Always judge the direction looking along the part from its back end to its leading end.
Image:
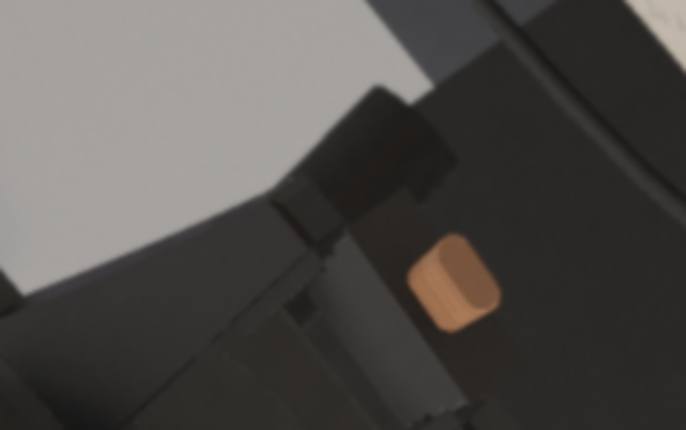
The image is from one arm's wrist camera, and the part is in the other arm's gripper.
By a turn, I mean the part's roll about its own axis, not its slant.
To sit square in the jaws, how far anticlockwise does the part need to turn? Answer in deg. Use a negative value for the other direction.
-5

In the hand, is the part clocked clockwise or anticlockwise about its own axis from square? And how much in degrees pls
anticlockwise, 5°
